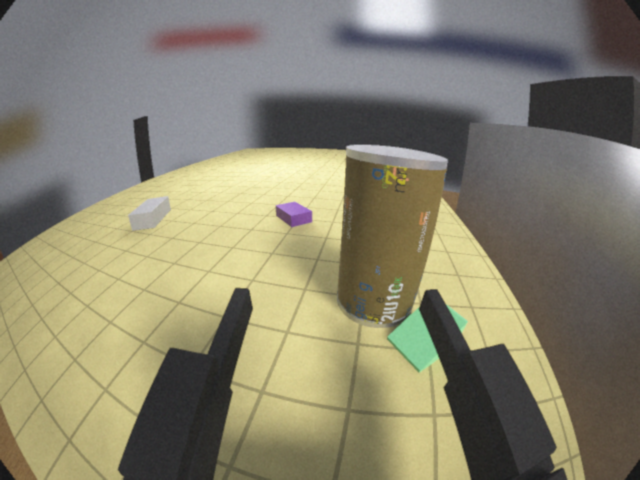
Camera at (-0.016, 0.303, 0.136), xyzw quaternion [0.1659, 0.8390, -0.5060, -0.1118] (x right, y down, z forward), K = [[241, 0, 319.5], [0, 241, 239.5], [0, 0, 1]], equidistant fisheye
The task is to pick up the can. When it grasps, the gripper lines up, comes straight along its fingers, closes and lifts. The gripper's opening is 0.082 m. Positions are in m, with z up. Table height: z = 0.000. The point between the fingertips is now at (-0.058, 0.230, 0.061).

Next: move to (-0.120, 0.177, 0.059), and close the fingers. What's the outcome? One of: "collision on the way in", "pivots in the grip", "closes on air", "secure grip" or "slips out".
secure grip

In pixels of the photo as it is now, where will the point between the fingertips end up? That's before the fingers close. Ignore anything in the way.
(381, 235)

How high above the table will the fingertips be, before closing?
0.059 m

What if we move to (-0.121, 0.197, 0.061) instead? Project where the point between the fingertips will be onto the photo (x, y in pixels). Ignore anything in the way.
(399, 245)

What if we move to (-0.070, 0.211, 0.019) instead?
(337, 326)
